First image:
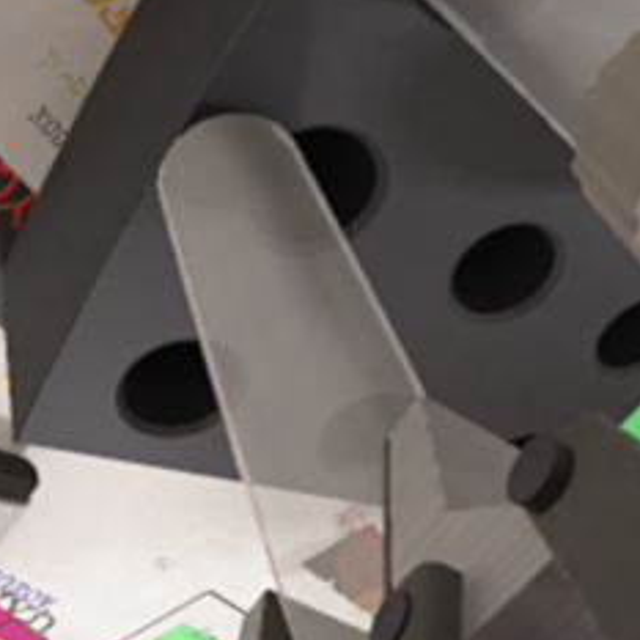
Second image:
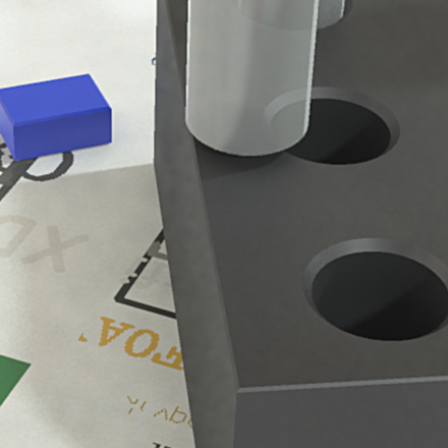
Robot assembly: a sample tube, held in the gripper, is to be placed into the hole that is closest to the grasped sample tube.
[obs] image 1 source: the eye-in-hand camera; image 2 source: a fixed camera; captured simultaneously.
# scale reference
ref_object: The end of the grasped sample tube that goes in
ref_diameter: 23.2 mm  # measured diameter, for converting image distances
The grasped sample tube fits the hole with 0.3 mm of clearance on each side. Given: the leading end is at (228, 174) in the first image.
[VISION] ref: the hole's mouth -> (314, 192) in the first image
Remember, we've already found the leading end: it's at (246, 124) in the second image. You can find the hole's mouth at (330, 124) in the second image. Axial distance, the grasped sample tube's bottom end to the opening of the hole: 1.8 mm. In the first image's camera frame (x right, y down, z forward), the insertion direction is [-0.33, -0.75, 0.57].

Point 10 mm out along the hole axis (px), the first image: (332, 224)
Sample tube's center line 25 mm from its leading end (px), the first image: (264, 264)
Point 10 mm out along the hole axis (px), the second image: (335, 80)
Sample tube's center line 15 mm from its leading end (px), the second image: (250, 56)
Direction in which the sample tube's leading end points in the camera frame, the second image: [-0.08, 0.78, 0.62]
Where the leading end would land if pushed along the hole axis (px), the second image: (246, 132)
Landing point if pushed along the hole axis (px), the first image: (226, 168)
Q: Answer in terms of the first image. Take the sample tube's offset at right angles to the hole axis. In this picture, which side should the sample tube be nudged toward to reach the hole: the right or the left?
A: It should be nudged toward the right.
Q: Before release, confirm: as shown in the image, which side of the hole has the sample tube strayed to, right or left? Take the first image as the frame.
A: Left
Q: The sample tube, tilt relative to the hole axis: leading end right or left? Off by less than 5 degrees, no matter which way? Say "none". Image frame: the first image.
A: none
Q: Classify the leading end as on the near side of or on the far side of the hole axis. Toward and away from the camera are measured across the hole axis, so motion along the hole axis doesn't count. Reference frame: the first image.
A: Near side
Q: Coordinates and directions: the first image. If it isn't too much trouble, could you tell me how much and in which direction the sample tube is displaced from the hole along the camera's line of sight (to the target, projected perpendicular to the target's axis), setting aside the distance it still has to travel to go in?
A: 12 mm toward the camera
